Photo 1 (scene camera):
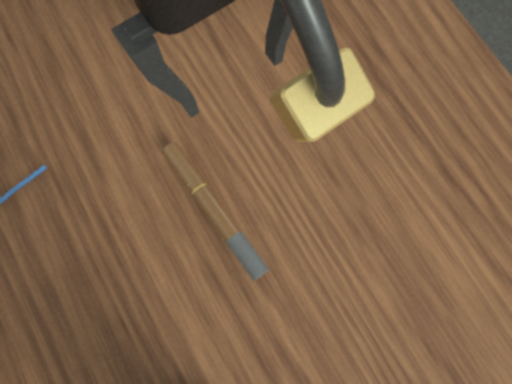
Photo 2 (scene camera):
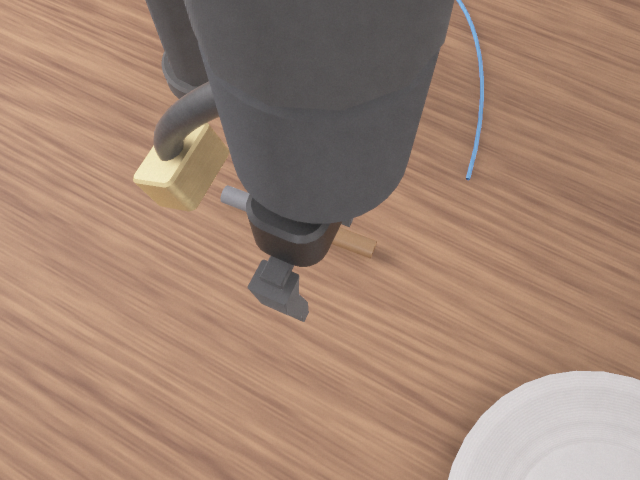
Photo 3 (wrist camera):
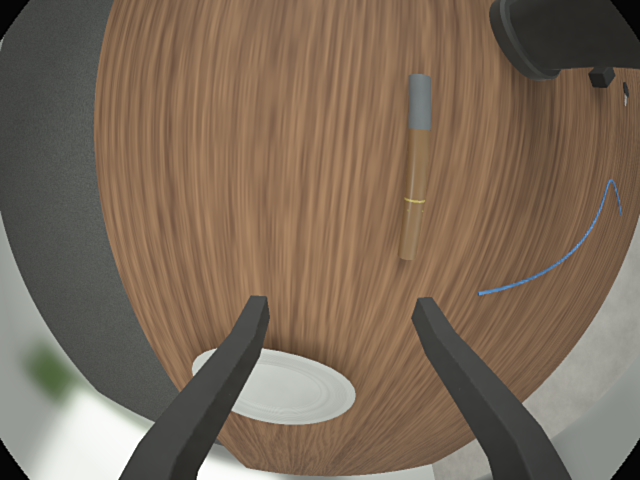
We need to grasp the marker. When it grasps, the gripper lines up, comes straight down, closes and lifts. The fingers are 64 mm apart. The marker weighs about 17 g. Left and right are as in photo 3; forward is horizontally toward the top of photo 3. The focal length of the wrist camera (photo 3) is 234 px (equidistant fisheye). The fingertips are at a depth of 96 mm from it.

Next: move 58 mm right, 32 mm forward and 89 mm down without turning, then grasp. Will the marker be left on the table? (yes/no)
no

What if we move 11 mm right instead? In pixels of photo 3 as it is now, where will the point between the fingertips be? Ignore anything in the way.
[369, 309]

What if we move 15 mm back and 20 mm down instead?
[339, 306]

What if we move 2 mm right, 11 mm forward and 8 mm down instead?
[348, 279]

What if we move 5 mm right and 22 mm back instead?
[350, 343]

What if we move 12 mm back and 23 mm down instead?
[339, 299]

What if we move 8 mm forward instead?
[344, 295]

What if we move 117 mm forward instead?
[351, 2]

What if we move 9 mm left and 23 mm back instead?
[321, 345]
